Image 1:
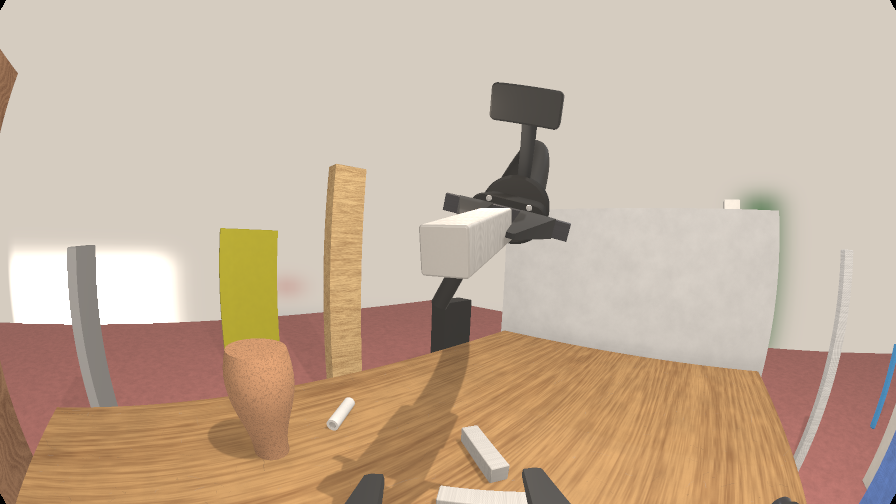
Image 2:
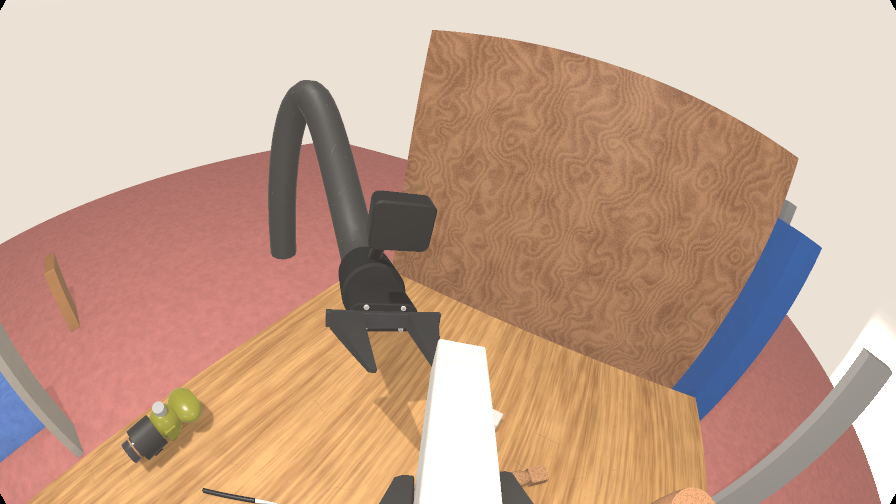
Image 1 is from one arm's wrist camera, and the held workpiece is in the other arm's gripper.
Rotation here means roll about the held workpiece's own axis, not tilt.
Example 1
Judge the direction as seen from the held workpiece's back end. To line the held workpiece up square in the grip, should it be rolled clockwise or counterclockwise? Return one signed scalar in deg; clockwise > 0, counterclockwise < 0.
-14
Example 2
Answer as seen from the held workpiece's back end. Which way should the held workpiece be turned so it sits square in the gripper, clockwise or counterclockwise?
counterclockwise
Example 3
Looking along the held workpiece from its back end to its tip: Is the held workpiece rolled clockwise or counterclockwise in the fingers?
clockwise
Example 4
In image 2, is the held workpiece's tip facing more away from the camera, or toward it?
away
